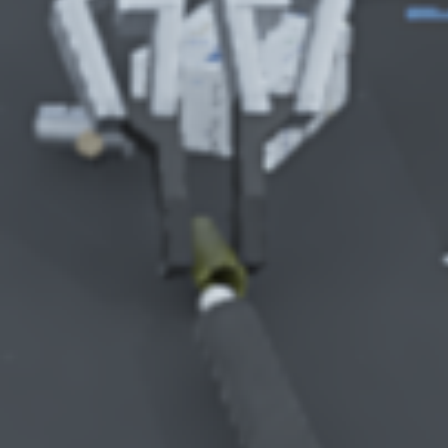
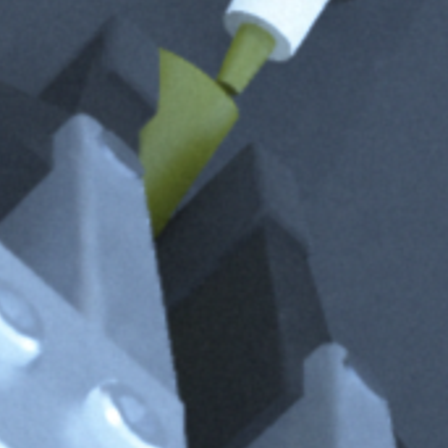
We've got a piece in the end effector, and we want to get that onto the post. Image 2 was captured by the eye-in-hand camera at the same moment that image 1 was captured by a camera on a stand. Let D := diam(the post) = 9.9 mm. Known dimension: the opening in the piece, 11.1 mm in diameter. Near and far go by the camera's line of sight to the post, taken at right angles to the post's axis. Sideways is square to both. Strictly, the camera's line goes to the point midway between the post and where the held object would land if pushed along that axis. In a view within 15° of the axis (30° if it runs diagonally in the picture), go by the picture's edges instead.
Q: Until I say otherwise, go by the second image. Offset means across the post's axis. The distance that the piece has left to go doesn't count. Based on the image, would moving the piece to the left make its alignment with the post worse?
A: Yes

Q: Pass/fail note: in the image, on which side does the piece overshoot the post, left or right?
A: Left

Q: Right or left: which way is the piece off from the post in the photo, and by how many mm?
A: Left, 3.9 mm

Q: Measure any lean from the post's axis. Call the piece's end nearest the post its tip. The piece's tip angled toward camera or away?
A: toward

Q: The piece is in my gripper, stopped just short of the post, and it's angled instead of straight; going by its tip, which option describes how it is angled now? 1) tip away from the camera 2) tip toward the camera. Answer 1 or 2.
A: 2

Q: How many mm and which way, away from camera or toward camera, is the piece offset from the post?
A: 1.3 mm toward the camera.

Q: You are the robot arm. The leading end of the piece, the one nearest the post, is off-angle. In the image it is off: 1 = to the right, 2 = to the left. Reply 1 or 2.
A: 1
